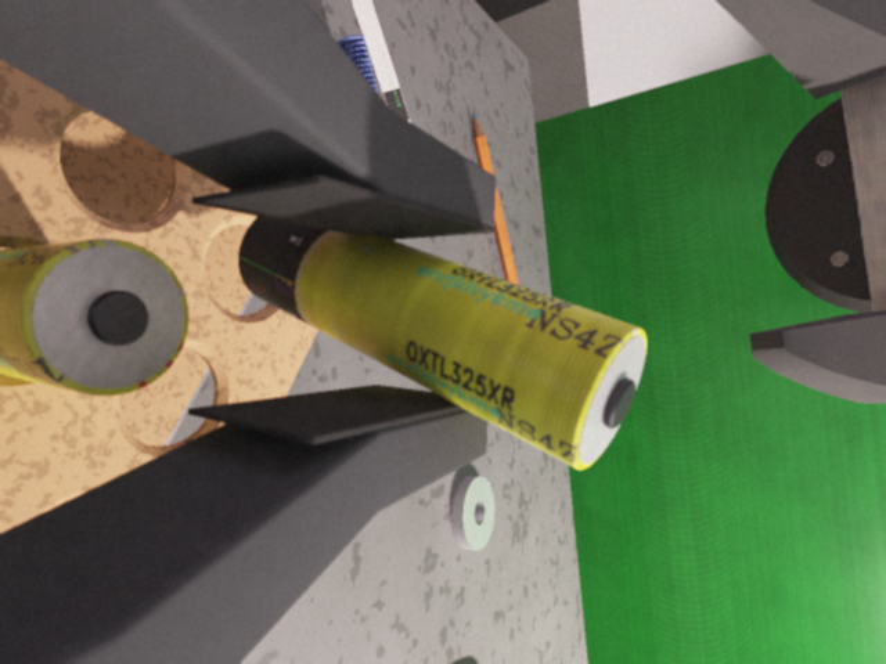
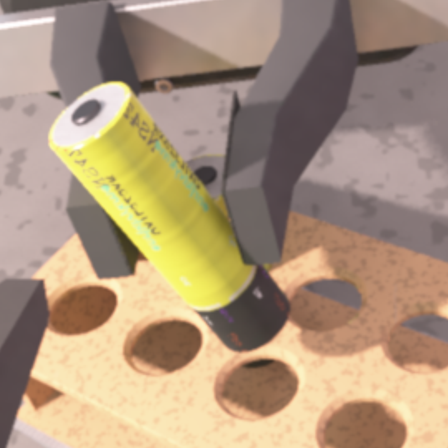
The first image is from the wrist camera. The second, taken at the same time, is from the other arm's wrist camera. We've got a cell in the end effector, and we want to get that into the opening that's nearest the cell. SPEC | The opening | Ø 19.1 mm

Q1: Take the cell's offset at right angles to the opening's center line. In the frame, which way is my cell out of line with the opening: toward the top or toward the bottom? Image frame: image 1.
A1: top

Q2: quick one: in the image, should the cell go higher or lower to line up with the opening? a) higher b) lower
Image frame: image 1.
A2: b

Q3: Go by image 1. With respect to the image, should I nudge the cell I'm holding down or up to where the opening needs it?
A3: down

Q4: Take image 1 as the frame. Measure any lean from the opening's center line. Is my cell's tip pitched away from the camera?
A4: Yes.

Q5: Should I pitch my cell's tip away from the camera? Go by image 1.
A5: No.

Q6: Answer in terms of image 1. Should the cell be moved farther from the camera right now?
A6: Yes

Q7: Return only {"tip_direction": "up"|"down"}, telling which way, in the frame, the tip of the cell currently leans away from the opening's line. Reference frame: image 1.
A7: {"tip_direction": "up"}

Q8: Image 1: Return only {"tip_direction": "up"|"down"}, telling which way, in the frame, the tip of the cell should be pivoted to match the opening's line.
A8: {"tip_direction": "down"}

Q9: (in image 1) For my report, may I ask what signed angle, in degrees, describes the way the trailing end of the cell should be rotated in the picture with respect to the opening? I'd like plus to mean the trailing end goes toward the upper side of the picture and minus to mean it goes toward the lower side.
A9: +17°
